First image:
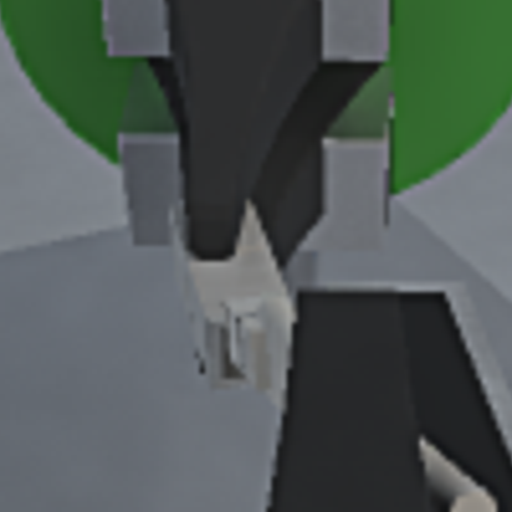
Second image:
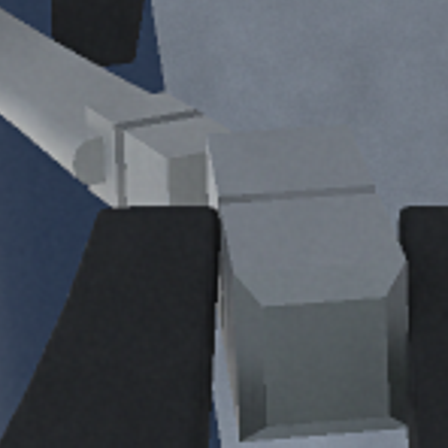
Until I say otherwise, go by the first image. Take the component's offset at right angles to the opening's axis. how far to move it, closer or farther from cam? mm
farther, 4.0 mm
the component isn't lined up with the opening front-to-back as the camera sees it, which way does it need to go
back, away from the camera
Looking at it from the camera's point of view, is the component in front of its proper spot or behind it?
front
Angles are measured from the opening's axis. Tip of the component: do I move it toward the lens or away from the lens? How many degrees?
Toward the lens, 20°
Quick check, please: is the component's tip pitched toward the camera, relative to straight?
No
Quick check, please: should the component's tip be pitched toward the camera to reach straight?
Yes
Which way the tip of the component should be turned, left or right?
It should be turned to the right.
